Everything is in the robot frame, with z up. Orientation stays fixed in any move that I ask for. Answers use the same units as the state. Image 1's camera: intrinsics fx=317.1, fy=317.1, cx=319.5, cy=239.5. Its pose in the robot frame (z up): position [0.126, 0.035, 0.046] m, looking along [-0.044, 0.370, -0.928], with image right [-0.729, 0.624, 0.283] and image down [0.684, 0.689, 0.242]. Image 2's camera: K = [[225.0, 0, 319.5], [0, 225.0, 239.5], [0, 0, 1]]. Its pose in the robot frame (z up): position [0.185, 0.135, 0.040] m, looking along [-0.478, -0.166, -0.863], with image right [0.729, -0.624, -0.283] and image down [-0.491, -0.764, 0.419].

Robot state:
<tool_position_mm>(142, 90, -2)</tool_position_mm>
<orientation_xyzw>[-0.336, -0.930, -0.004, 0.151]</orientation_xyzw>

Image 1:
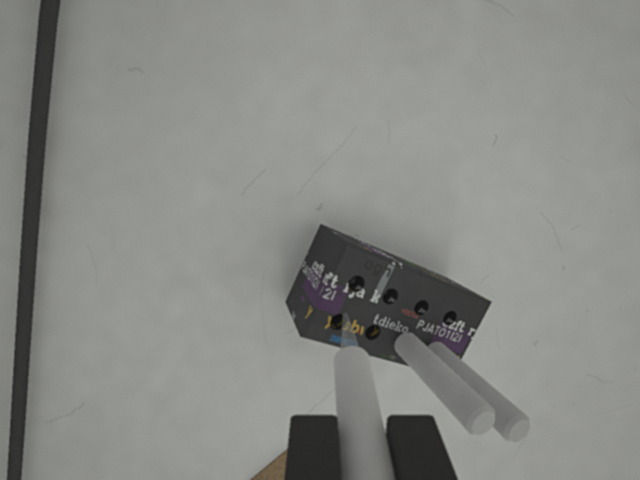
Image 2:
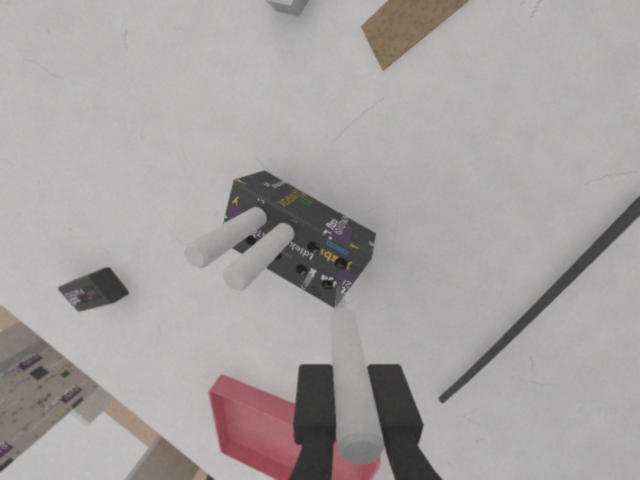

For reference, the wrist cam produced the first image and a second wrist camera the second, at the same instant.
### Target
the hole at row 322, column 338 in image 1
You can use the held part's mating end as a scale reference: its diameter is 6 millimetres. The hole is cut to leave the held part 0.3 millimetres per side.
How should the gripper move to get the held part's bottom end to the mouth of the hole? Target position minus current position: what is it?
(4, 6, -8)
